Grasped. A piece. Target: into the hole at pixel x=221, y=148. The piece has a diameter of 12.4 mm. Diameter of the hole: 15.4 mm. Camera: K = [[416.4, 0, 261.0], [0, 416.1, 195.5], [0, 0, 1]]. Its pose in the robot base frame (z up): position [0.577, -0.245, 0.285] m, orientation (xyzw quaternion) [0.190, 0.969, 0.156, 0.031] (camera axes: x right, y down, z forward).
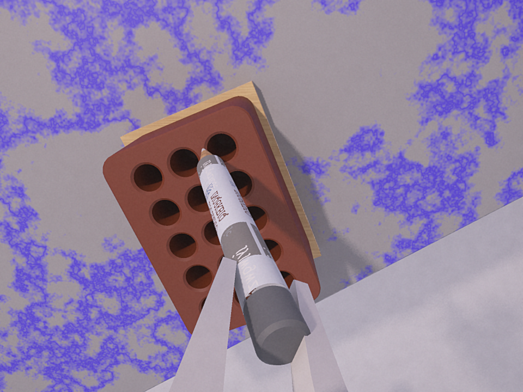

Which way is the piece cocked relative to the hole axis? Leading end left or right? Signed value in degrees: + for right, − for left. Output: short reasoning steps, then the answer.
Leading end at [203, 149]
50 mm back along its center line: [218, 186]
If it were straight, that would be at [186, 175]
The difference has a component of 31.3 px right
At about 2.53 px/mm, that's 31.3 / 2.53 = 12.4 mm
Its back end leans asin(12.4 / 50) = 14° that way, so its leading end points left
Answer: -14
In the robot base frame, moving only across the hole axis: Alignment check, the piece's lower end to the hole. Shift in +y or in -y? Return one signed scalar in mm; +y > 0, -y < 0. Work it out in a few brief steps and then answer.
Move right ≈ 8.7 mm, along [-0.93, 0.38, 0.00]
Move down in the image ≈ 0.8 mm, along [0.38, 0.93, 0.00]
y: 8.7 × 0.38 + 0.8 × 0.93 = 4.0 mm
Answer: +4.0
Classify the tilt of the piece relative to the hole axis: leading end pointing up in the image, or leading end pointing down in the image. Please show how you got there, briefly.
Leading end at [203, 149]
50 mm back along its center line: [218, 186]
If it were straight, that would be at [186, 175]
The difference has a component of 12.2 px down in the image
At about 2.43 px/mm, that's 12.2 / 2.43 = 5.0 mm
Its back end leans asin(5.0 / 50) = 6° that way, so its leading end points up in the image
Answer: up
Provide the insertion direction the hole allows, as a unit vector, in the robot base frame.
[0.00, 0.00, -1.00]
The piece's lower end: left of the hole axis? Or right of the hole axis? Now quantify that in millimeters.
left, 8.7 mm
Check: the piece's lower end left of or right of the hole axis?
left
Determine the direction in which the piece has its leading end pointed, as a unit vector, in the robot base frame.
[0.19, -0.19, -0.96]
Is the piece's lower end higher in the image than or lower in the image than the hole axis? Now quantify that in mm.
higher, 0.8 mm
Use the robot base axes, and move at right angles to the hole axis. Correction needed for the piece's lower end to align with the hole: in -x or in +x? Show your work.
Move right ≈ 8.7 mm, along [-0.93, 0.38, 0.00]
Move down in the image ≈ 0.8 mm, along [0.38, 0.93, 0.00]
x: 8.7 × -0.93 + 0.8 × 0.38 = -7.8 mm
Answer: -x
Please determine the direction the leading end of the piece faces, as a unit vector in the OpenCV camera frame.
[-0.25, -0.40, 0.88]
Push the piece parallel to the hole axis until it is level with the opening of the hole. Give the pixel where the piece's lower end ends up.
[204, 147]
